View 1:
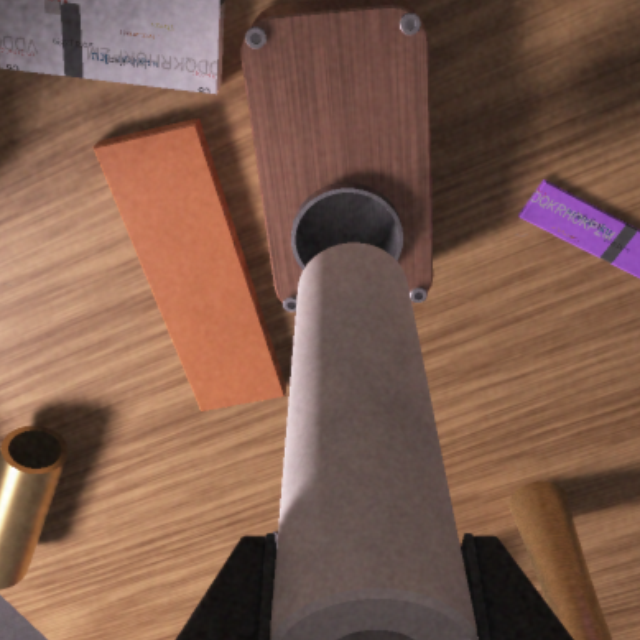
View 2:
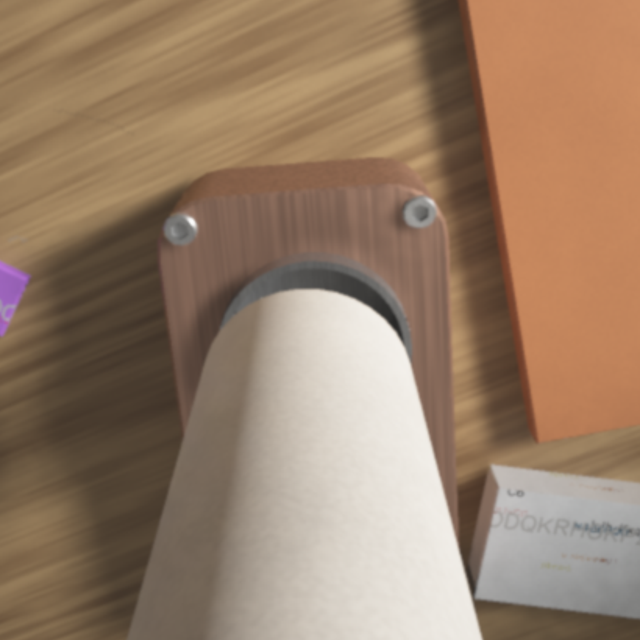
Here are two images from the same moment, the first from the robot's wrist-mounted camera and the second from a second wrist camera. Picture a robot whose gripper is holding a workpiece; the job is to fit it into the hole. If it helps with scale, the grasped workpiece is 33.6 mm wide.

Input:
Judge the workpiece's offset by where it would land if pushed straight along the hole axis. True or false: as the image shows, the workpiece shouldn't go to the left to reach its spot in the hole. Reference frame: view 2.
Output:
True
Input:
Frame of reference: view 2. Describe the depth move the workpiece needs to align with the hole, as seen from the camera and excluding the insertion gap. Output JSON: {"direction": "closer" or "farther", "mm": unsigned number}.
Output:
{"direction": "farther", "mm": 5.6}
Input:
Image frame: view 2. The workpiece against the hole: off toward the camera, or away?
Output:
toward the camera
